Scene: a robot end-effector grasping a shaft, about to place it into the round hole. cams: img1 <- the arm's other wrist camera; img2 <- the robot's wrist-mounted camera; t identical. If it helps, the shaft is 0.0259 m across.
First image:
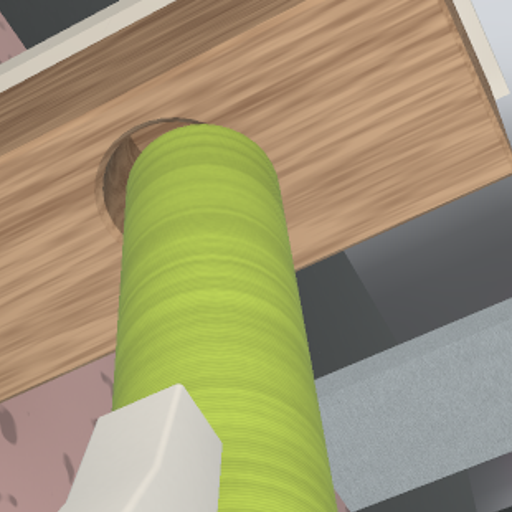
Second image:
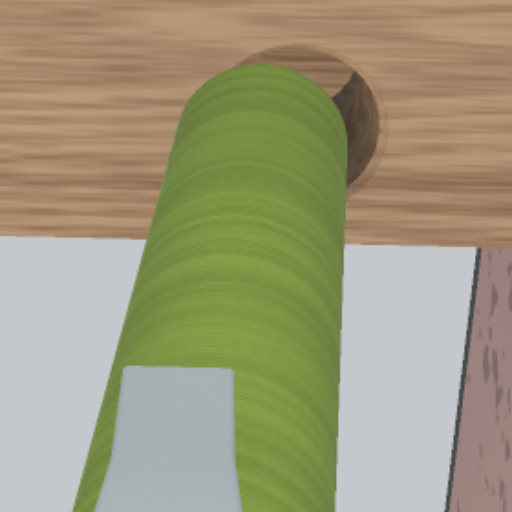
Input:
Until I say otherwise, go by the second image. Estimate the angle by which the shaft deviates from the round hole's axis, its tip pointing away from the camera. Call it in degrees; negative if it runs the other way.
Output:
1
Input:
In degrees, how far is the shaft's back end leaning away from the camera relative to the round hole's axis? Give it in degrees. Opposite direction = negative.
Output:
-1
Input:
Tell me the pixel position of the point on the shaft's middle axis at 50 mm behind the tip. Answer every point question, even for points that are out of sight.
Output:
(235, 313)
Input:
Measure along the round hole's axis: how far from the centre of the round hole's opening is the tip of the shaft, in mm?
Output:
3 mm
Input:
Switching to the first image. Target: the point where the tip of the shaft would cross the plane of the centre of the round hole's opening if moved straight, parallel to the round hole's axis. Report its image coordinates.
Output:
(204, 184)
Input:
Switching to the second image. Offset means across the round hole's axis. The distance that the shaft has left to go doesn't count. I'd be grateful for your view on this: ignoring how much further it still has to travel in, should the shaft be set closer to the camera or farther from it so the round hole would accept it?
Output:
farther
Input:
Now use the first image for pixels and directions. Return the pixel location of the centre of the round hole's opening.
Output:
(177, 196)
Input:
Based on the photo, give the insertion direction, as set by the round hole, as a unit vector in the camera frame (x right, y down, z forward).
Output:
[0.01, -0.58, 0.82]
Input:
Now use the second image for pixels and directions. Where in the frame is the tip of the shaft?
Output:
(262, 140)
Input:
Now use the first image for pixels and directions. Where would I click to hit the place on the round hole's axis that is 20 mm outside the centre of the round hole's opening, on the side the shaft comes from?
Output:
(168, 252)
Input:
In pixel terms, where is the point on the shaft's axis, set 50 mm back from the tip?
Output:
(211, 344)
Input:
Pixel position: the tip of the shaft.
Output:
(203, 192)
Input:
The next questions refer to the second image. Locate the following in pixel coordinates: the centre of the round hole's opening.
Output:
(295, 133)
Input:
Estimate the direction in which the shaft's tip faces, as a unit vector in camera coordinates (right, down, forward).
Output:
[0.09, -0.57, 0.82]
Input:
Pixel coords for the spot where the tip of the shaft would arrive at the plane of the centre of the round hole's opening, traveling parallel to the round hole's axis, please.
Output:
(261, 131)
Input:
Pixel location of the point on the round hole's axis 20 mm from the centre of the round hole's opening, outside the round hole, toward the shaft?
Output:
(300, 193)
